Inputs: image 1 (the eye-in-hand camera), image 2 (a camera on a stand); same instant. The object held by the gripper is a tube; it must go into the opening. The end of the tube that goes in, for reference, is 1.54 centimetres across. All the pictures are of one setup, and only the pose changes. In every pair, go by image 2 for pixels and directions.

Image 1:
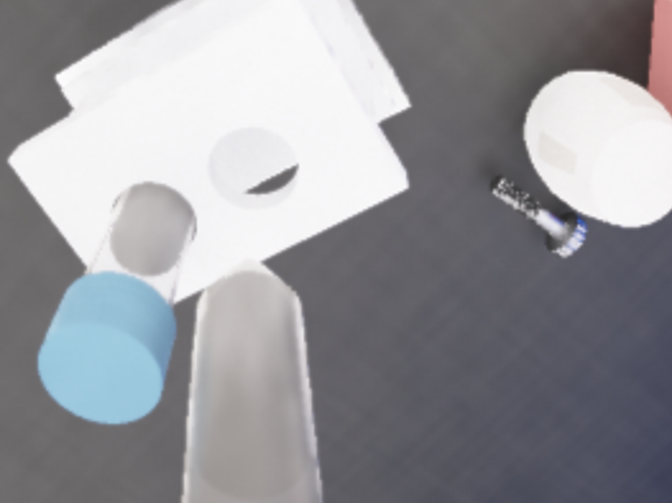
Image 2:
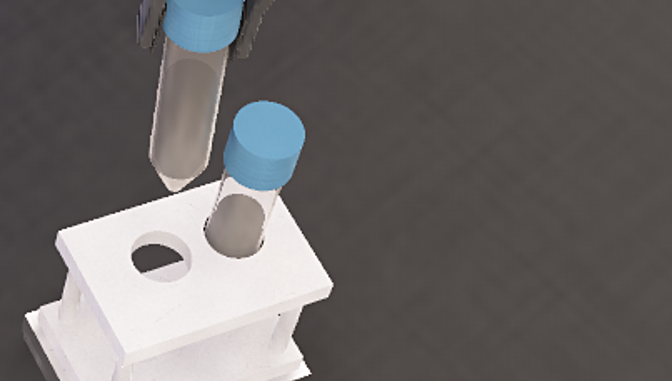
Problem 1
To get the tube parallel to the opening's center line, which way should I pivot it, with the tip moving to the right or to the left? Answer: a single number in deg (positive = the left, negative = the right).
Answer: +4

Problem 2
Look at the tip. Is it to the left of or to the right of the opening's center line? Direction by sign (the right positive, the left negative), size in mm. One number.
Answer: -2.2

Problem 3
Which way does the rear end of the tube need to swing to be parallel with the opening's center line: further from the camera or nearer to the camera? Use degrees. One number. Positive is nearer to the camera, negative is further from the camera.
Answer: -3
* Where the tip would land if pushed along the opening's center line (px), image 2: (159, 235)

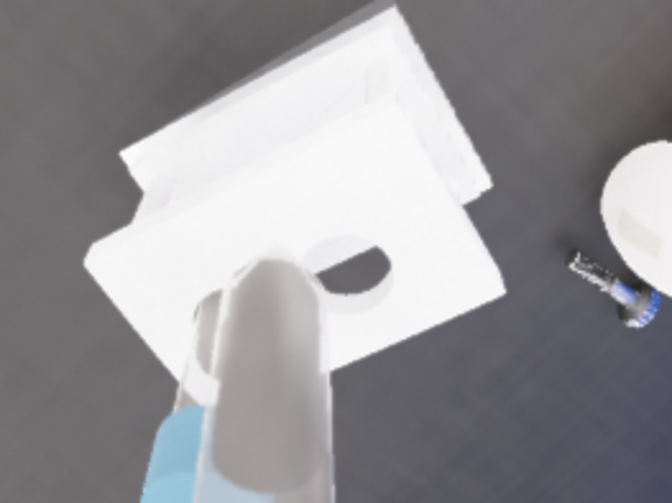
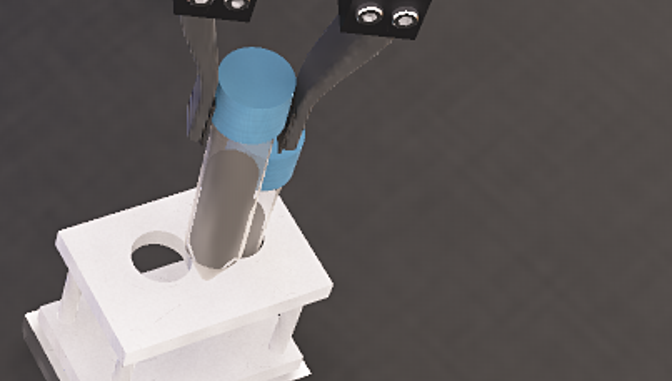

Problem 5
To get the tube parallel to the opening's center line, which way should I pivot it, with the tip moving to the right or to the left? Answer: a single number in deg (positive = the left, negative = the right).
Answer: +2

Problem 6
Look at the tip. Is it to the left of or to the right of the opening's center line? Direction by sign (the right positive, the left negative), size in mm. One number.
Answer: +12.6

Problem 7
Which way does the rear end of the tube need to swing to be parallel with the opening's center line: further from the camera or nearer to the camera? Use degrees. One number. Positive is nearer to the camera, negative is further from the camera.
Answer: -1
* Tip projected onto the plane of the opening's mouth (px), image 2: (200, 292)
